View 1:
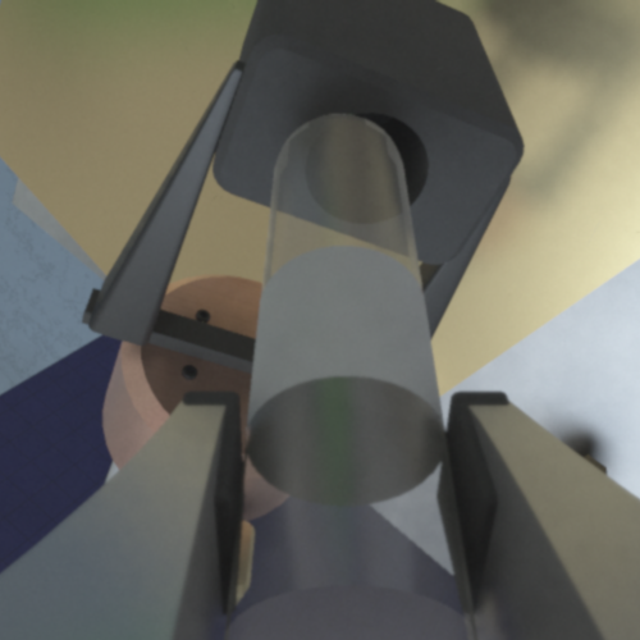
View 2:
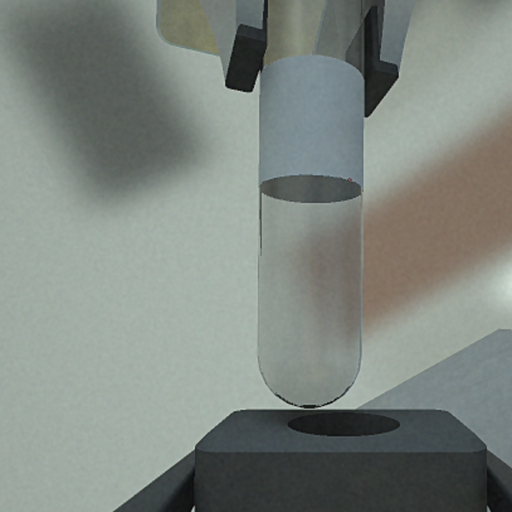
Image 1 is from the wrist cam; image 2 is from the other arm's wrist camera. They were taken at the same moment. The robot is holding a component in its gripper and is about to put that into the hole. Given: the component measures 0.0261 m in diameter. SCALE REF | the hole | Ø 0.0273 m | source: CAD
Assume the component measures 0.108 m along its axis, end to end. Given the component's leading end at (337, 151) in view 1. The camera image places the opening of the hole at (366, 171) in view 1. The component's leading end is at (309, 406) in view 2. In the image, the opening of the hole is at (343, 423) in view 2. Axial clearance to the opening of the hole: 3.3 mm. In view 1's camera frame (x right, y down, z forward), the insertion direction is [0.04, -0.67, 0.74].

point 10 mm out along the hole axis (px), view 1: (368, 194)
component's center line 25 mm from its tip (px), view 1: (339, 214)
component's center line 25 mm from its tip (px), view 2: (310, 306)
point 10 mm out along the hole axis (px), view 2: (343, 381)
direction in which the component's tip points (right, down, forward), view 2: [-0.01, 1.00, -0.01]
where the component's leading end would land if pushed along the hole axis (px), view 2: (309, 420)
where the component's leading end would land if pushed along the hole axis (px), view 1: (337, 143)

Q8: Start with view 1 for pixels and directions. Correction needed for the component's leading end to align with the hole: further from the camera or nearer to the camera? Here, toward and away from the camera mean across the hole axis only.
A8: further

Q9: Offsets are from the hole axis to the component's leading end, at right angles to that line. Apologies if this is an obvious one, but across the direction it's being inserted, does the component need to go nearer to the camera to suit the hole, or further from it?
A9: further

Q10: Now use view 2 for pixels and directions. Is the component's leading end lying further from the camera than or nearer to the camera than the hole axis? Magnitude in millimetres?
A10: 3.9 mm further

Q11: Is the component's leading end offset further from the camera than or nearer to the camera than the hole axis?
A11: further
